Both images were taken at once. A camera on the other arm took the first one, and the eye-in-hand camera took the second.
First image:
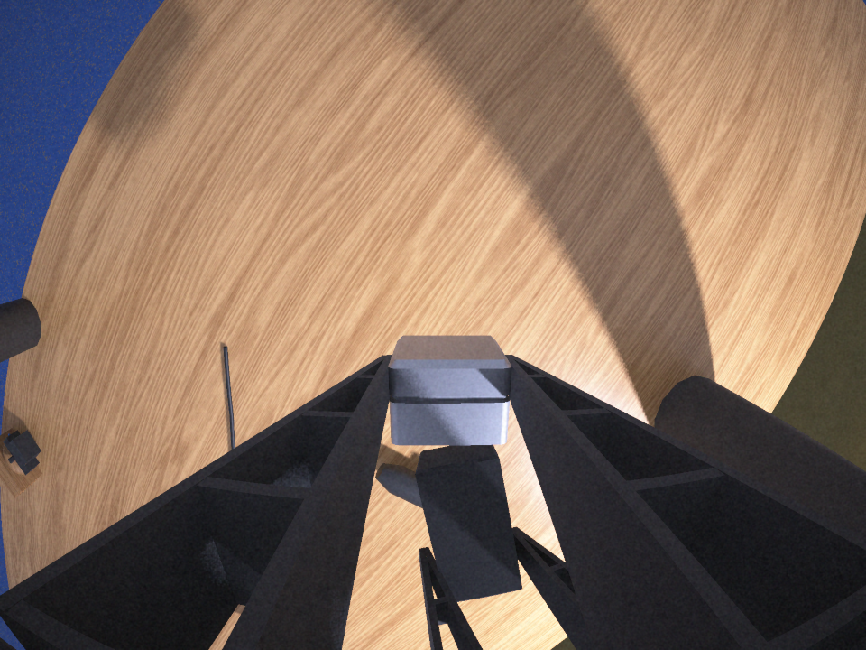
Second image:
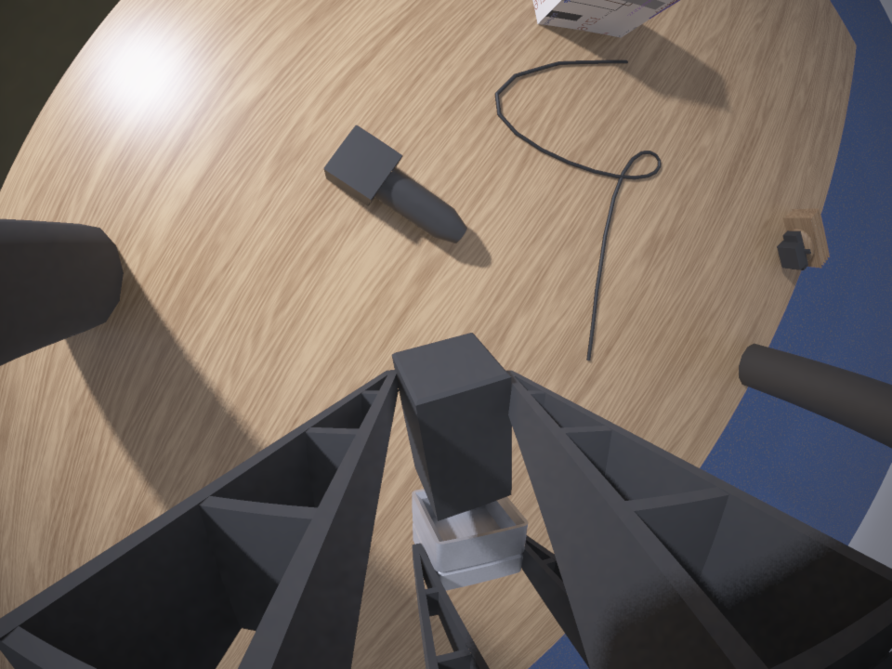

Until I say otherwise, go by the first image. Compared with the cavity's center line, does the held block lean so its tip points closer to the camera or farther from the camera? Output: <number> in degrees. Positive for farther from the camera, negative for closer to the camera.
14

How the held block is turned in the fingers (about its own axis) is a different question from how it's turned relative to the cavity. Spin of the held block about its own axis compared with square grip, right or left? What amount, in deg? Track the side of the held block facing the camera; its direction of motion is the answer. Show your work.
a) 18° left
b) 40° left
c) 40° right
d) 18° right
Across its tip, its midline runs from (420, 459) to (491, 445)
Square in the fingers, that would run from (421, 462) to (488, 443)
So it's rolled about 18° left
=> a

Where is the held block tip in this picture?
(455, 452)

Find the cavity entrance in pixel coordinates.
(447, 421)

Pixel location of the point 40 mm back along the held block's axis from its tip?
(477, 559)

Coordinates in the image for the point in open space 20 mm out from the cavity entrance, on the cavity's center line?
(446, 475)

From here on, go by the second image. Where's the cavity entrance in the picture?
(467, 507)

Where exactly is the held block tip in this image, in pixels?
(461, 483)

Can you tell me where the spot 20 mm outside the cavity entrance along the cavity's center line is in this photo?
(469, 458)

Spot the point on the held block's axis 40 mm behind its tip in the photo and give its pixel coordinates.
(450, 389)

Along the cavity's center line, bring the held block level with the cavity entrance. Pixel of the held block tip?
(460, 509)

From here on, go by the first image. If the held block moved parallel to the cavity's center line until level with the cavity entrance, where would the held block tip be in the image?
(456, 421)

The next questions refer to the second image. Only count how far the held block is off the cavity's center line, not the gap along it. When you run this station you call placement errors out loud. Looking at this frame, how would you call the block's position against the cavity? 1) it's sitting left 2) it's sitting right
1

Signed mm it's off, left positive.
2.4 mm
